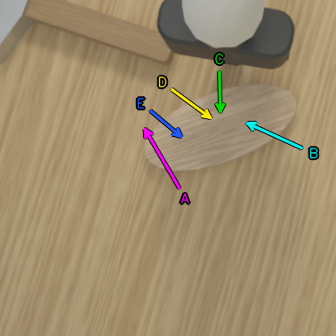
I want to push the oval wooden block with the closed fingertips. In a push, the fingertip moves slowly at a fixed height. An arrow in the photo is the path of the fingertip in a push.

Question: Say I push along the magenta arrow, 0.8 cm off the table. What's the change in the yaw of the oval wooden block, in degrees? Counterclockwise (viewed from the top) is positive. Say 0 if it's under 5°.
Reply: -28

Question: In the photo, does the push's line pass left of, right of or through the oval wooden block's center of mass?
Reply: Left of it

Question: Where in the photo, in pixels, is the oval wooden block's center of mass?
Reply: (220, 127)

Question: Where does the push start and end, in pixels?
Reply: From (179, 187) to (145, 129)
